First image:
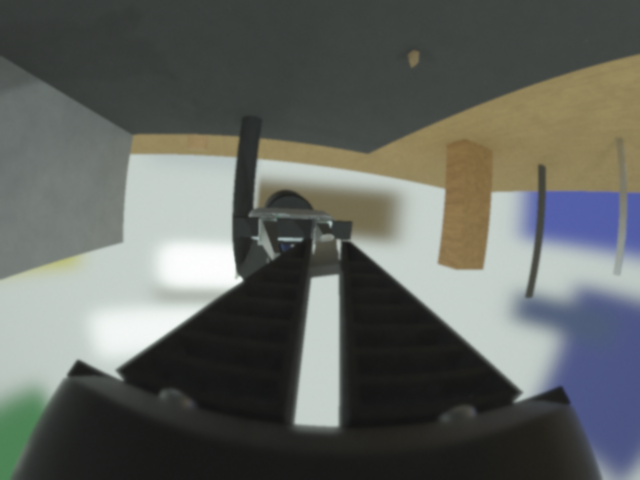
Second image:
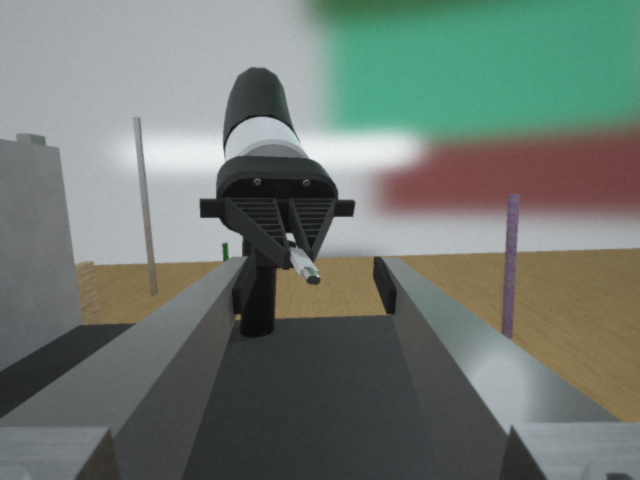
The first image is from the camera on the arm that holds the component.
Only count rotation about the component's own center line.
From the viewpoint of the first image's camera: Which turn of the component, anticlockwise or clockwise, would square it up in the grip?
Clockwise
